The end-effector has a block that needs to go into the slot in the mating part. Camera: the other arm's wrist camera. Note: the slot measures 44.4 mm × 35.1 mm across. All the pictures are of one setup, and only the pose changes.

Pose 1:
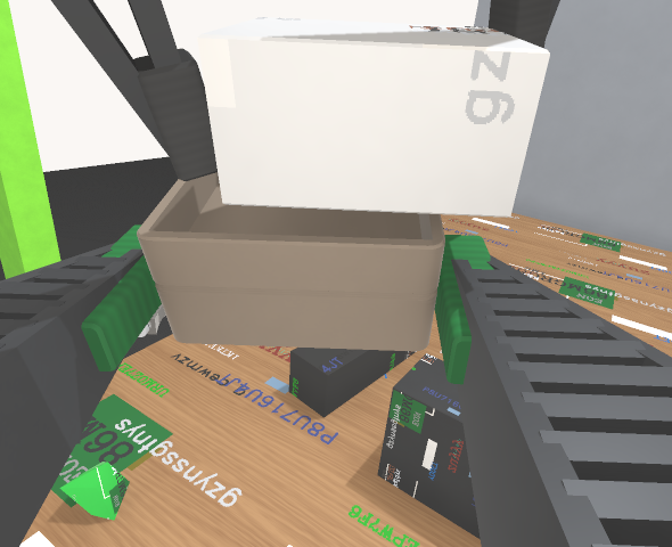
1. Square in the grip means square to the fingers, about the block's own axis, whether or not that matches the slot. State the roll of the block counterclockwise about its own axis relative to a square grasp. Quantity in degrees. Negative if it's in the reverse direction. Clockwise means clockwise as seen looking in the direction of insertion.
-28
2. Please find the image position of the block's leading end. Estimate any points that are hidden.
(368, 172)
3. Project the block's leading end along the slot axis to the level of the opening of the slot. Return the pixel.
(368, 190)

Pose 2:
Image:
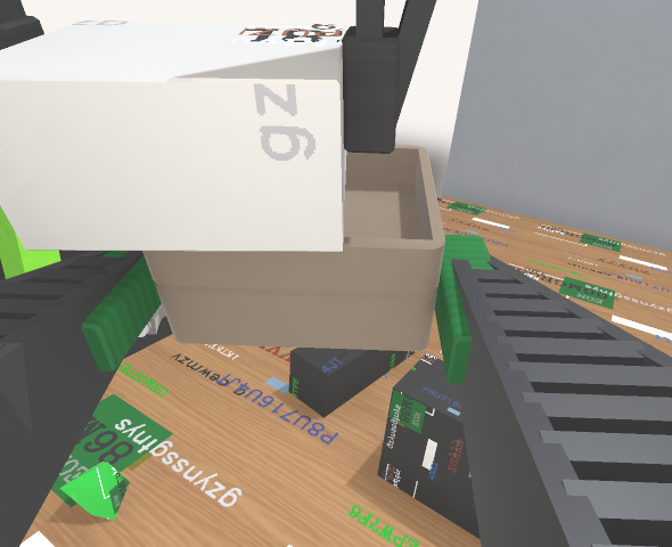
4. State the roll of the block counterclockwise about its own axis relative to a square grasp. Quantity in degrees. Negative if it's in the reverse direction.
5
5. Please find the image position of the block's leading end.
(216, 193)
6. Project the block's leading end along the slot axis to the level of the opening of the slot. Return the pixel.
(220, 210)
